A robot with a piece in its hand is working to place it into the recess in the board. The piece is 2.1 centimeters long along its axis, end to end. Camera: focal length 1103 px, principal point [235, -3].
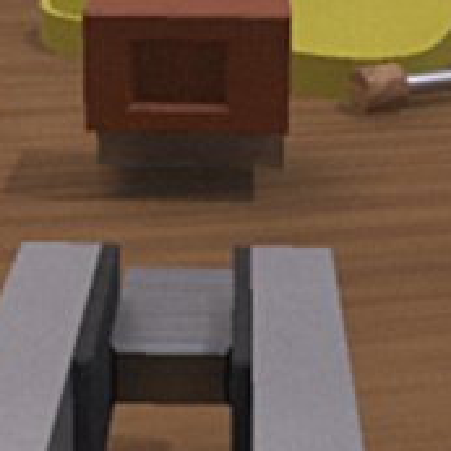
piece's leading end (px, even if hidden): [180, 292]
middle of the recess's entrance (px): [178, 76]
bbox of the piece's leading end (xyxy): [133, 269, 227, 315]
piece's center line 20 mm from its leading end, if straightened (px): [171, 373]
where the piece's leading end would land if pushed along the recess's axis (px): [201, 98]
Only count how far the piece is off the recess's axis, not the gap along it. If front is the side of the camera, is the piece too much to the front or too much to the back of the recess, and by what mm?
Too much to the back, 4 mm.
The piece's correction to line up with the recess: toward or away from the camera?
Toward
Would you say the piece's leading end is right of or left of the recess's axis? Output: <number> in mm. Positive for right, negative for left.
+6
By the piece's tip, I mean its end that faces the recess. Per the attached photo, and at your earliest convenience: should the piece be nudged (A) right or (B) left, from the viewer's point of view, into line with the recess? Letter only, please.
B
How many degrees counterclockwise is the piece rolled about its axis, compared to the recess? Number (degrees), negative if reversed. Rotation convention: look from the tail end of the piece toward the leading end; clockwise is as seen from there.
0
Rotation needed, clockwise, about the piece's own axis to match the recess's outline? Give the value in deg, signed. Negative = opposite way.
0
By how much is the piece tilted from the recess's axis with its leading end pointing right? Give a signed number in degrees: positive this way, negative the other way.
0
